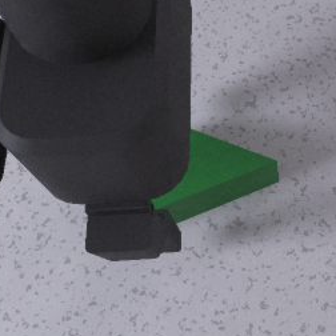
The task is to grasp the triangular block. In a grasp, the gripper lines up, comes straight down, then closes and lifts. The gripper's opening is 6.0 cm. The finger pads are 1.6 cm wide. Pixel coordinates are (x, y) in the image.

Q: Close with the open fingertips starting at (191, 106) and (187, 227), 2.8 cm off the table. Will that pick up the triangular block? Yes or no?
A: No
